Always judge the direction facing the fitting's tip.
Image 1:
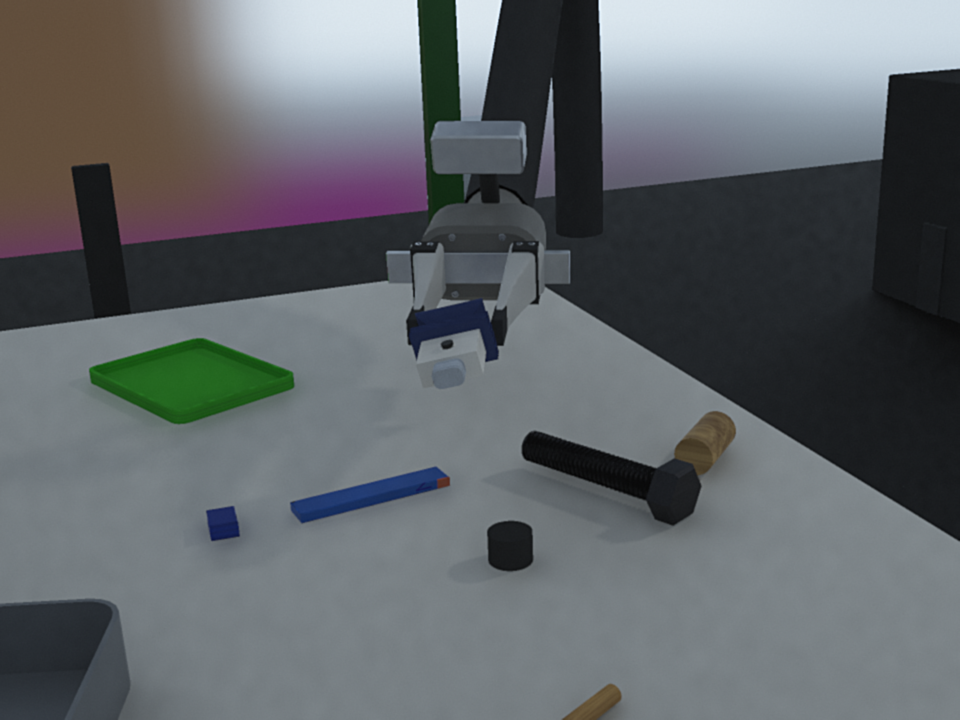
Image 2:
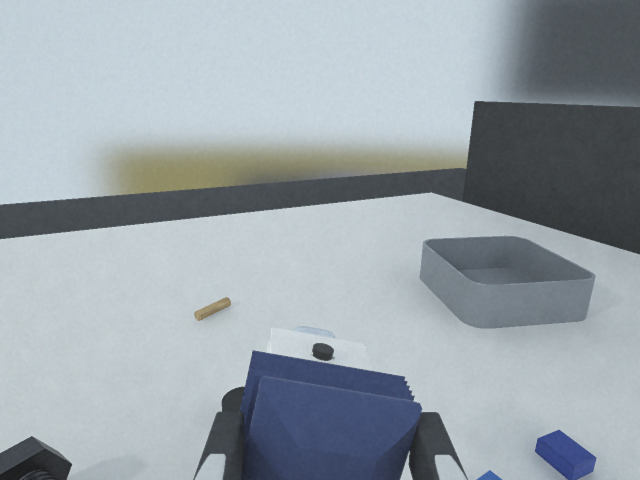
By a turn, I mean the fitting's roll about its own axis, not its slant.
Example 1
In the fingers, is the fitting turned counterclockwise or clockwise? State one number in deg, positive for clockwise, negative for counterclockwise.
-12
